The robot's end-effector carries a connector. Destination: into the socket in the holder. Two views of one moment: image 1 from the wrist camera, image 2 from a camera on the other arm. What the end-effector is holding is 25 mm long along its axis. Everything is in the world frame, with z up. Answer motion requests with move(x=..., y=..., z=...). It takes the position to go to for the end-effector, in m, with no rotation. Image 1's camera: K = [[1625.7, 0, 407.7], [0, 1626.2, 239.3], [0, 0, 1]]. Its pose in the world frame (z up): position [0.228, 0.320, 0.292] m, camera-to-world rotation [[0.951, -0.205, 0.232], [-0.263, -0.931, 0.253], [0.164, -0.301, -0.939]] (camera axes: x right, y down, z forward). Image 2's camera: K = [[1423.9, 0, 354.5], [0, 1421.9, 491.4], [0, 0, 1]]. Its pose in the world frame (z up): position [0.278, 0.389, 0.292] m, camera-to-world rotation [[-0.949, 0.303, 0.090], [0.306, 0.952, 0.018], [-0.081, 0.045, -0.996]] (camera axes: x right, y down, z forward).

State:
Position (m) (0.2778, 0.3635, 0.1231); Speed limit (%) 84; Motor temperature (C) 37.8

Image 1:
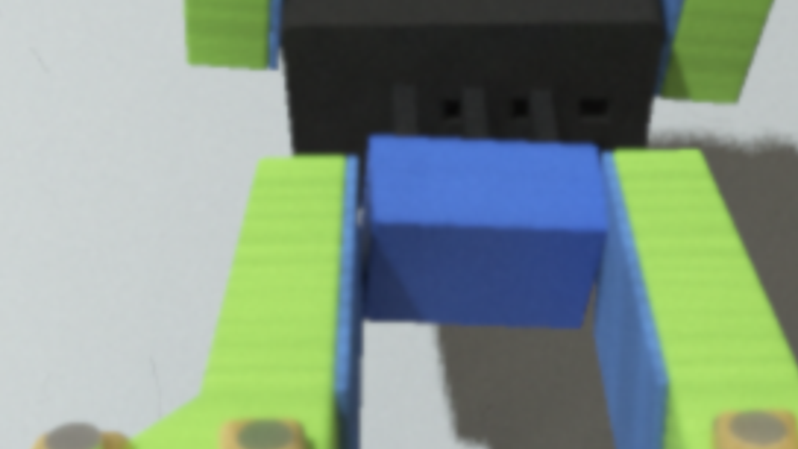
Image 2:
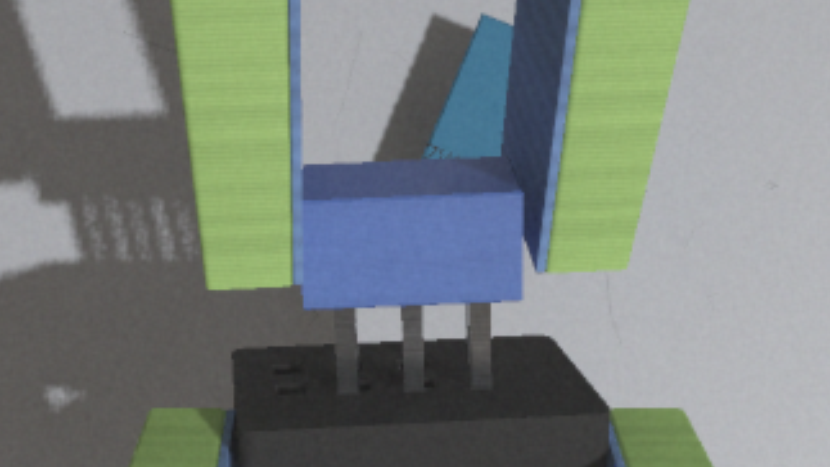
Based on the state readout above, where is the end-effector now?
(0.2778, 0.3635, 0.1231)
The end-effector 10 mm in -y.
move(x=0.2778, y=0.3535, z=0.1231)
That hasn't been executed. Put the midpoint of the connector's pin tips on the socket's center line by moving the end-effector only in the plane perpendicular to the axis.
move(x=0.2847, y=0.3604, z=0.1212)
